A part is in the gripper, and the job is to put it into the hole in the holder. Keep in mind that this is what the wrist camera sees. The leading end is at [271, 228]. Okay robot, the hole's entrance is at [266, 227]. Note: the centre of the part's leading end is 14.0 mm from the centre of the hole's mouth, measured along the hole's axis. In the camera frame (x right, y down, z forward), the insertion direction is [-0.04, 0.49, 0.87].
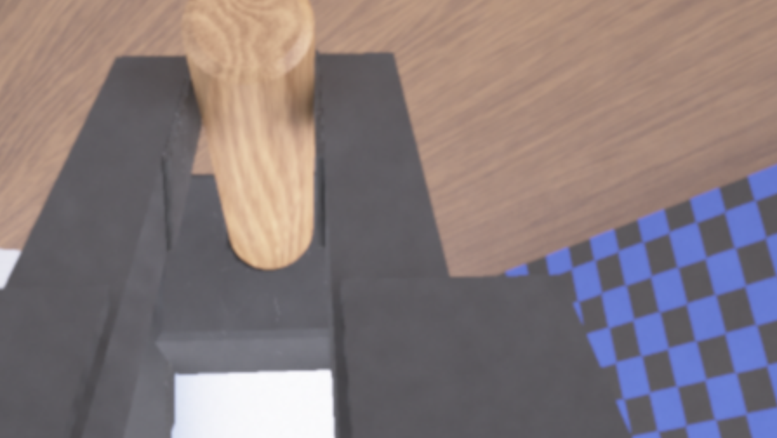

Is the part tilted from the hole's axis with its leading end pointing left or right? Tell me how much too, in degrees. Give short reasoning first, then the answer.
Leading end at [271, 228]
50 mm back along its center line: [262, 155]
If it were straight, that would be at [262, 155]
The difference has a component of 0.0 px left
At about 5.18 px/mm, that's 0.0 / 5.18 = 0.0 mm
Its rear end leans asin(0.0 / 50) = 0° that way
=> 0°
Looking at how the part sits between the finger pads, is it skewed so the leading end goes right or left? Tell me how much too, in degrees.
0°
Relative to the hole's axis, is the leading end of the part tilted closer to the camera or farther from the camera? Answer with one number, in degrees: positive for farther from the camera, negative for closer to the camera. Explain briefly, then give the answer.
Leading end at [271, 228]
50 mm back along its center line: [262, 155]
If it were straight, that would be at [262, 155]
The difference has a component of 0.0 px closer to the camera
At about 4.89 px/mm, that's 0.0 / 4.89 = 0.0 mm
Its rear end leans asin(0.0 / 50) = 0° that way
=> 0
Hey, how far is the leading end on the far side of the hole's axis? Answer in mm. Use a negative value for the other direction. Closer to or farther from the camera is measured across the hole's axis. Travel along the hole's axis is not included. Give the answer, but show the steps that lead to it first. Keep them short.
Leading end at [271, 228], hole at [266, 227]
Gap along the axis ≈ 14.0 mm
Pushed straight in, it lands at [273, 244]
Its miss has a component of 18.5 px closer to the camera
Scale that way ≈ 3.97 px/mm
Offset = 18.5 / 3.97 = 4.7 mm
=> -4.7
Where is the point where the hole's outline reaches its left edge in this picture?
[225, 232]
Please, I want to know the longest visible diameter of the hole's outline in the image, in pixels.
83
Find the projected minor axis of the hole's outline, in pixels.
80
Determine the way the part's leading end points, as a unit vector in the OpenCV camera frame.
[-0.04, 0.49, 0.87]
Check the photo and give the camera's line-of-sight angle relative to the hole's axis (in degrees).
16
